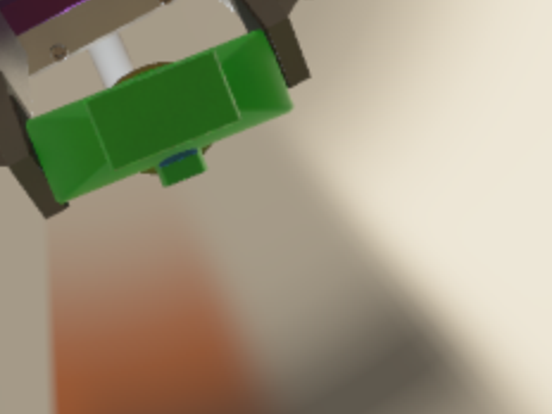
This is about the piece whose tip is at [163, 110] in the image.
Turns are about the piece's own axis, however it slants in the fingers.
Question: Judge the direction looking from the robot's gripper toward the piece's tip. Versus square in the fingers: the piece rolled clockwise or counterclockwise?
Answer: Counterclockwise

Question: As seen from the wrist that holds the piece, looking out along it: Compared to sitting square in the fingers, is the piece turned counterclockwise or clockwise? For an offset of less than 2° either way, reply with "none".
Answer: Counterclockwise

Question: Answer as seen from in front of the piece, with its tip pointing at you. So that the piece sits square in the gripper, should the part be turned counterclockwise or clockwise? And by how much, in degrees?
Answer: Counterclockwise, 6.5°

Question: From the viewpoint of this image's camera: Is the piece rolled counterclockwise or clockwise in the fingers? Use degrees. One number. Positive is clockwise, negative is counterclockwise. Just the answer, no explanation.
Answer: 6.5
